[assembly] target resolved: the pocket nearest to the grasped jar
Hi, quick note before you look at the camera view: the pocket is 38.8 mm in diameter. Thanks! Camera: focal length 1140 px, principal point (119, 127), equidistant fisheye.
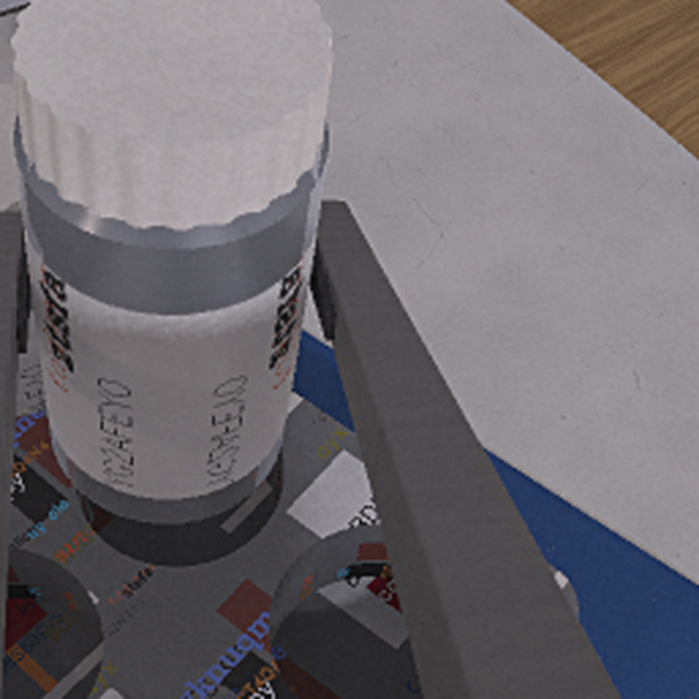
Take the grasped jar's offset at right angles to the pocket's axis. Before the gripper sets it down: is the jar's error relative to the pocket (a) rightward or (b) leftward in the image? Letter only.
b
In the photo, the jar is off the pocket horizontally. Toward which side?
The left side
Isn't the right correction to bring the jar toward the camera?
No
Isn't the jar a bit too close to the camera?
Yes
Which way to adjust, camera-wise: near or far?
Far.
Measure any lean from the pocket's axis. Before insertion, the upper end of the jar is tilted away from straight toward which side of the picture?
Right
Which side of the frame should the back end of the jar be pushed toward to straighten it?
Left
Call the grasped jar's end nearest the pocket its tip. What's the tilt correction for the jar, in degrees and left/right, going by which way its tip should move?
5° right
